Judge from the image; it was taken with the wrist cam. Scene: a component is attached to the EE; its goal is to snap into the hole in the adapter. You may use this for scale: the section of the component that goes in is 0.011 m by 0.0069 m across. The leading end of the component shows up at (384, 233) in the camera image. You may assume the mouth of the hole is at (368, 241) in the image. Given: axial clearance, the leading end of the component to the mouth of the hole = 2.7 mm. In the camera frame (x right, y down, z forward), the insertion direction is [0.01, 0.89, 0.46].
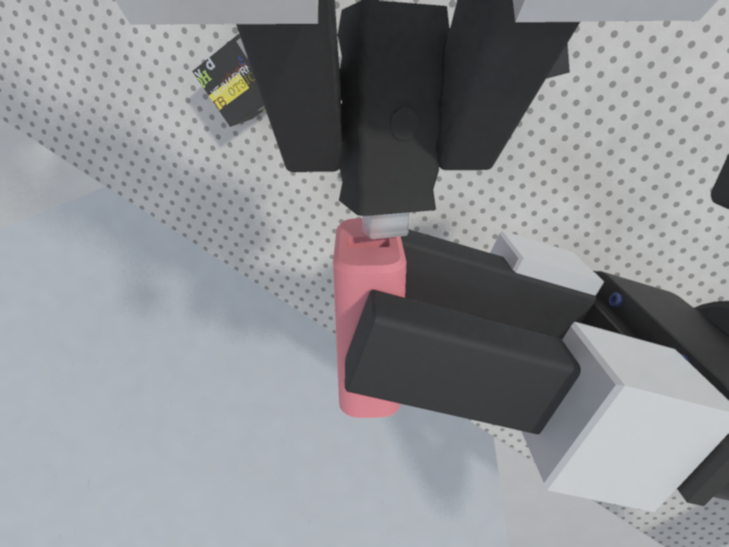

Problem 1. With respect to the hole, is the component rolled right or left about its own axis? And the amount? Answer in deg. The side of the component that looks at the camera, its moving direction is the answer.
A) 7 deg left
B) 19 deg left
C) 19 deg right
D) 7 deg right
C

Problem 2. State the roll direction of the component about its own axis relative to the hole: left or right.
Right

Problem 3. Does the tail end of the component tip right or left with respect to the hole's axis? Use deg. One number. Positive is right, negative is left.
1

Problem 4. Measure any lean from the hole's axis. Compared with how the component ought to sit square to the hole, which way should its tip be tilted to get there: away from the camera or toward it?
Away from the camera

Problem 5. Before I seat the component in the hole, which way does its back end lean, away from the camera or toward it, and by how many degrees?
Away from the camera, by 4 degrees.

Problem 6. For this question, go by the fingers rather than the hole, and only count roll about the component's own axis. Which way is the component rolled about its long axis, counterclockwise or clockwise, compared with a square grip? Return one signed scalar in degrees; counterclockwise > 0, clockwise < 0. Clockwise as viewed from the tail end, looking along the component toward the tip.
19

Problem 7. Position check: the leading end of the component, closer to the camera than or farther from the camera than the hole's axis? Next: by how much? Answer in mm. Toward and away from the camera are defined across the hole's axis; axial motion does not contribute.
0.7 mm closer

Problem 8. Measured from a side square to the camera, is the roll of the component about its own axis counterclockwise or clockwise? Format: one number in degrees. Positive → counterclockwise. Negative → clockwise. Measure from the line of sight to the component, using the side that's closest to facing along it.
23

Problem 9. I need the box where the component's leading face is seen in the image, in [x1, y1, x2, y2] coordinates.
[362, 228, 407, 239]

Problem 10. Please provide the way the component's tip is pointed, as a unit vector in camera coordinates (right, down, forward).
[-0.02, 0.92, 0.39]

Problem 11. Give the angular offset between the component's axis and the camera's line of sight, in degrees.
72

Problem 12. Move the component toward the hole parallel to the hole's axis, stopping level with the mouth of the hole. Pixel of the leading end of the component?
(384, 242)

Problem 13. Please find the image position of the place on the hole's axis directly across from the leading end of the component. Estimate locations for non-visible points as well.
(368, 232)
